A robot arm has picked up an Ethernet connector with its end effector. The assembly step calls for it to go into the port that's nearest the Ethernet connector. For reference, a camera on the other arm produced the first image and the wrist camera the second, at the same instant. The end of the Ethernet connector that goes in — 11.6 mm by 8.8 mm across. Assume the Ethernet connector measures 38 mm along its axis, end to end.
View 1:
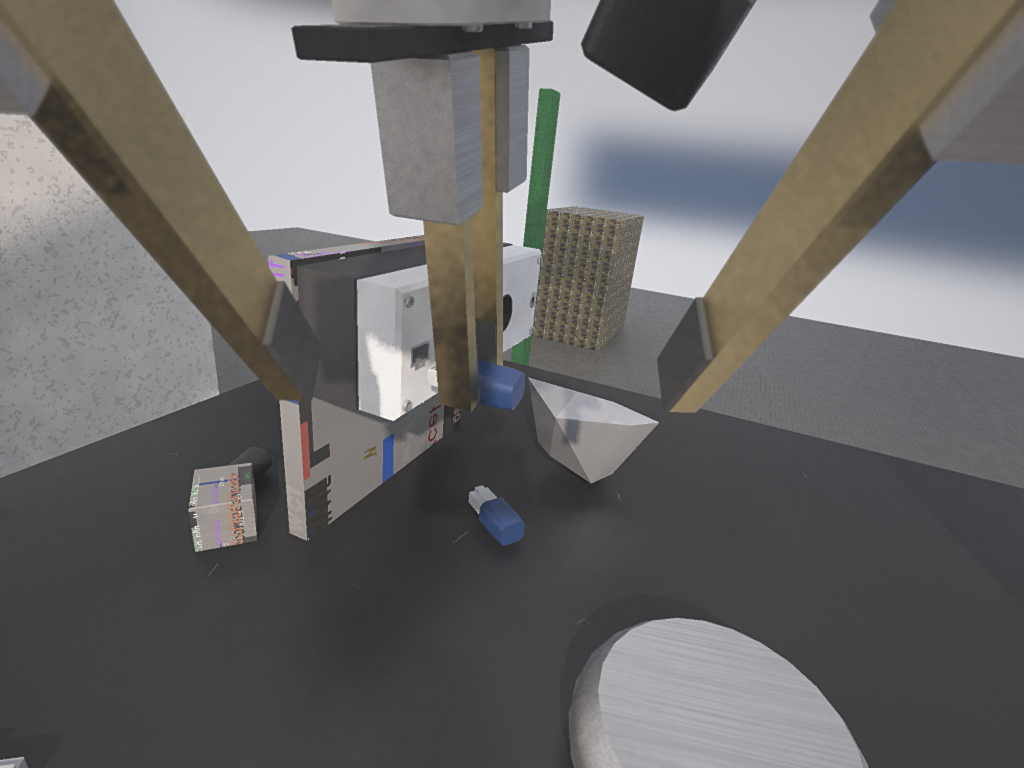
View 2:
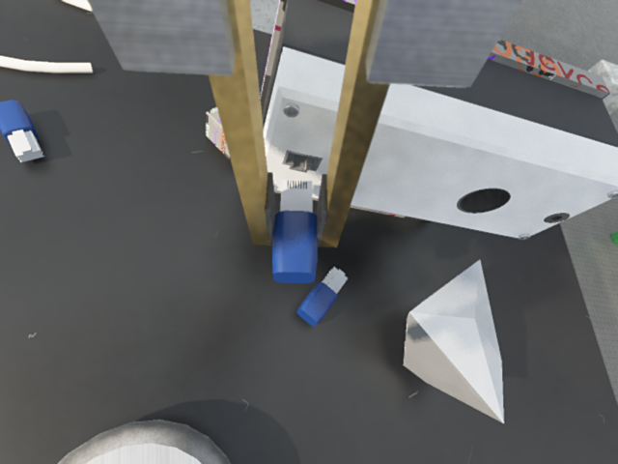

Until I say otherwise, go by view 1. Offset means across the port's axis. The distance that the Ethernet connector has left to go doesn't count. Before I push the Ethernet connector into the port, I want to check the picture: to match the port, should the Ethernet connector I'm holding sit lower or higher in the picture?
higher
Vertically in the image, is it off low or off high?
Low
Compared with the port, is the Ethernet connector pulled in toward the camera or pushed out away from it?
Pushed out
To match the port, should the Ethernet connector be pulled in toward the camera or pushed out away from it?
Pulled in
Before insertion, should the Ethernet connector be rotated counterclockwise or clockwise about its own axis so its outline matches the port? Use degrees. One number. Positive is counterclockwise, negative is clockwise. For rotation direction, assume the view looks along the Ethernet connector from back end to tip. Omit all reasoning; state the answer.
-13
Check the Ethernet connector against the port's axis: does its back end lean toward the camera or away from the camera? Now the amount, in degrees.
away, 2°
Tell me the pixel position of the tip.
(434, 370)
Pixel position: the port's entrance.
(420, 353)
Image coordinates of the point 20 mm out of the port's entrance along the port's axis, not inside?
(462, 364)
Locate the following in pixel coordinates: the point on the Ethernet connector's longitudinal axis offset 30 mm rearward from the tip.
(500, 387)
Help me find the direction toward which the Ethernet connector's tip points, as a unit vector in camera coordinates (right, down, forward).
[-0.92, -0.23, 0.31]
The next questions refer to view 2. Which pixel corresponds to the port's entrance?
(302, 161)
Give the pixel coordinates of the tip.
(297, 184)
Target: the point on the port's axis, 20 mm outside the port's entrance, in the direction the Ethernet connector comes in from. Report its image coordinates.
(298, 206)
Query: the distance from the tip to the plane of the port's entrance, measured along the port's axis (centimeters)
0.7 cm
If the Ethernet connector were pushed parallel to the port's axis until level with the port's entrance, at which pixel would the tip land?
(298, 169)
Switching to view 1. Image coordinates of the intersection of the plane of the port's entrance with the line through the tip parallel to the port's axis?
(420, 366)
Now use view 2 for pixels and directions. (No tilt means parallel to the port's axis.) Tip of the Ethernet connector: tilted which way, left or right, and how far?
2° to the left
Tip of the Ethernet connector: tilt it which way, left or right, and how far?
2° to the right
